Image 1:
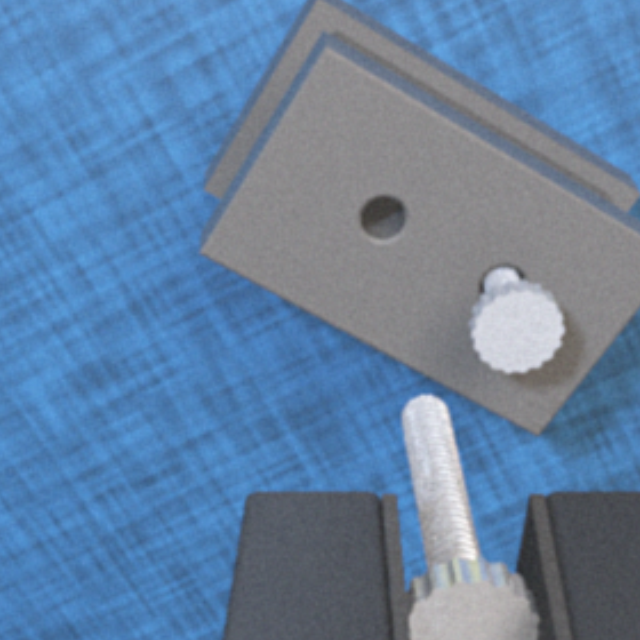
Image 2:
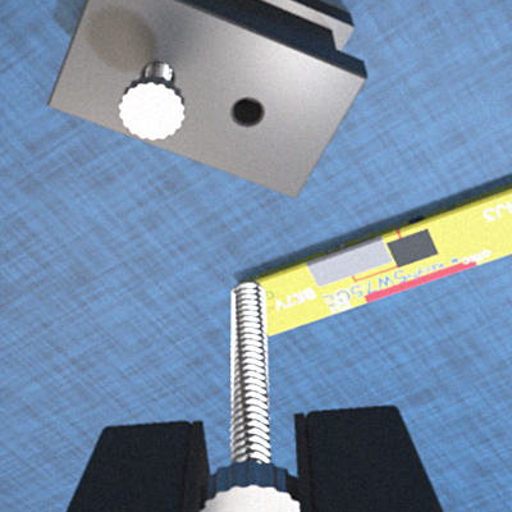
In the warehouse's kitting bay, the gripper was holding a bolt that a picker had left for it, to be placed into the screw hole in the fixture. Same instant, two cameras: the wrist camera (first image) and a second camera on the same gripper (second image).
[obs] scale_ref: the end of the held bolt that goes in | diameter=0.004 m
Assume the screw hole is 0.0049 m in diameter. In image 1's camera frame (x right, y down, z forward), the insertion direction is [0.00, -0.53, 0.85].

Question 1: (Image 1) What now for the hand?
It's lined up and straight, so guide it straight in.
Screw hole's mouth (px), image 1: (383, 219)
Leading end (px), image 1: (424, 414)
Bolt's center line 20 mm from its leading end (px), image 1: (451, 547)
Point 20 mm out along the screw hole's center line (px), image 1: (398, 297)
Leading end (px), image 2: (248, 291)
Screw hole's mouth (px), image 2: (247, 112)
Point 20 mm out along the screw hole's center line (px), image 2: (248, 180)
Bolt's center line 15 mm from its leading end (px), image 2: (249, 385)
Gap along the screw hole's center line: 4.4 cm
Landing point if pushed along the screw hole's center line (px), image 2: (246, 113)
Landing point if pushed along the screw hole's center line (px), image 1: (385, 218)
